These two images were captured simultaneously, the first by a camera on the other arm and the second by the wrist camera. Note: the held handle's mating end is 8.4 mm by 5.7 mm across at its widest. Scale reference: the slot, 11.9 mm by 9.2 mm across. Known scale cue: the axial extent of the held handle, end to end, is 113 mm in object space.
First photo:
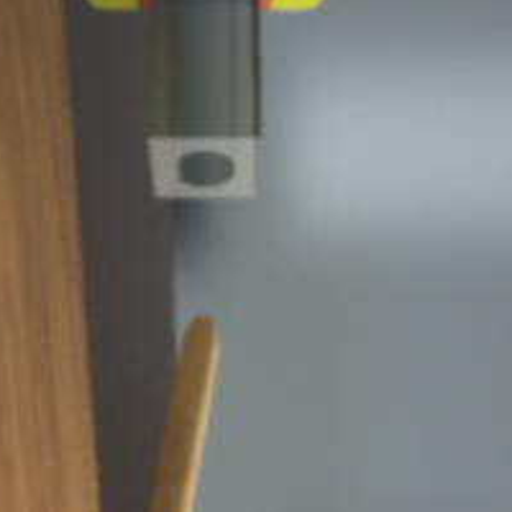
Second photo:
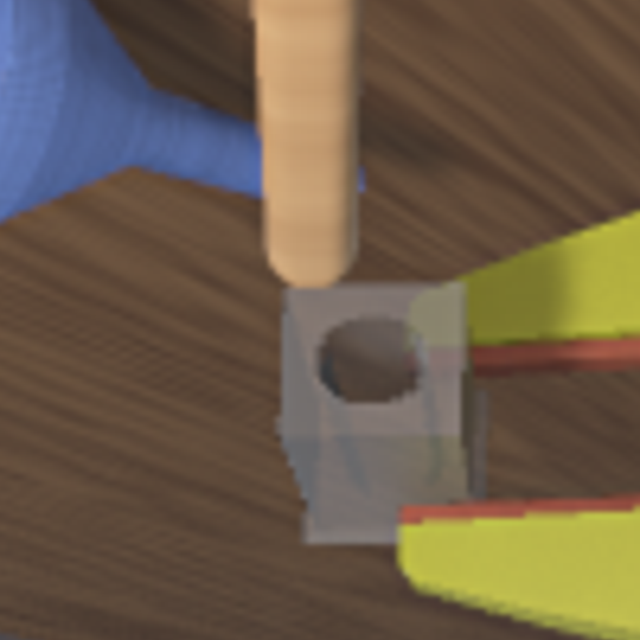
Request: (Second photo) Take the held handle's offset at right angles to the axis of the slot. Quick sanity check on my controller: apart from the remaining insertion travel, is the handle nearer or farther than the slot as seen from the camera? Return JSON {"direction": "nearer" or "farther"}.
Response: {"direction": "farther"}

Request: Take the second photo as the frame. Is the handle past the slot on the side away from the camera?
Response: Yes

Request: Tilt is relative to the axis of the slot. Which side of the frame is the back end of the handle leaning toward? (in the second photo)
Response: Right

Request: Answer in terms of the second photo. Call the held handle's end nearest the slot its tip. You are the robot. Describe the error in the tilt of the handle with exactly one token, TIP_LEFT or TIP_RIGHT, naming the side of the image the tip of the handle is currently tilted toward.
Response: TIP_LEFT

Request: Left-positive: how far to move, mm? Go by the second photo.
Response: -3.5 mm

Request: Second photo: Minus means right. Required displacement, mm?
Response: -3.5 mm

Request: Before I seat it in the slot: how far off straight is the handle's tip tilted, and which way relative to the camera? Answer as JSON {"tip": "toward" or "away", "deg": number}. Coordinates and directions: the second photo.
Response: {"tip": "toward", "deg": 8}
